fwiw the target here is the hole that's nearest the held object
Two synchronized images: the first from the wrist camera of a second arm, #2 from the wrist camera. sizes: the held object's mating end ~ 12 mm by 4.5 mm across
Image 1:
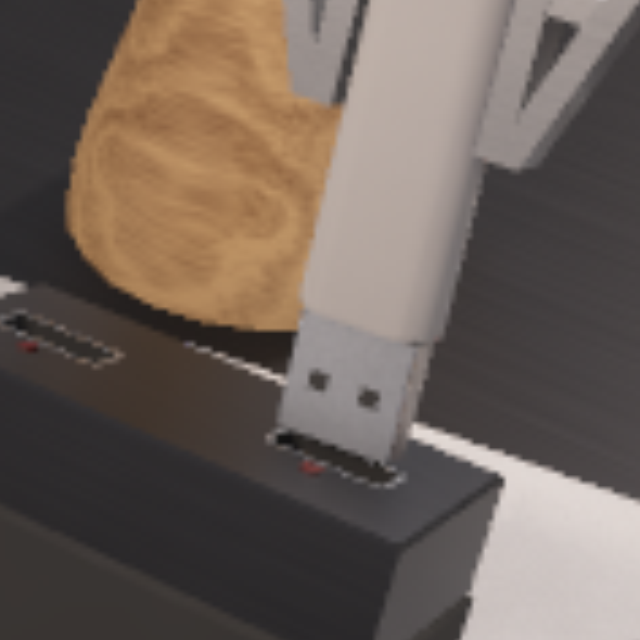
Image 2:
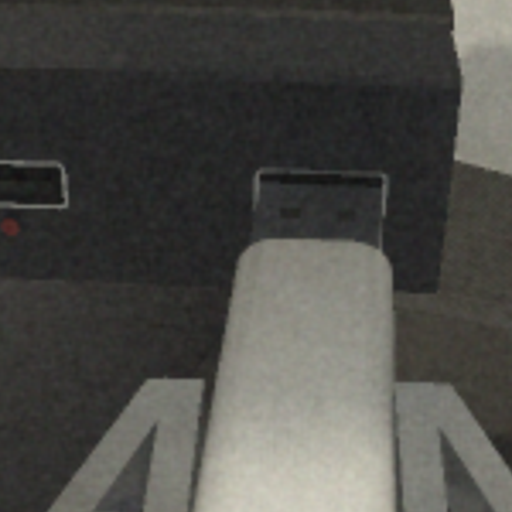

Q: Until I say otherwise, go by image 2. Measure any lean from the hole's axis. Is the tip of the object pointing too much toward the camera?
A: No

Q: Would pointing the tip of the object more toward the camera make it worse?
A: No

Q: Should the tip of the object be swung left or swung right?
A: It should be swung left.
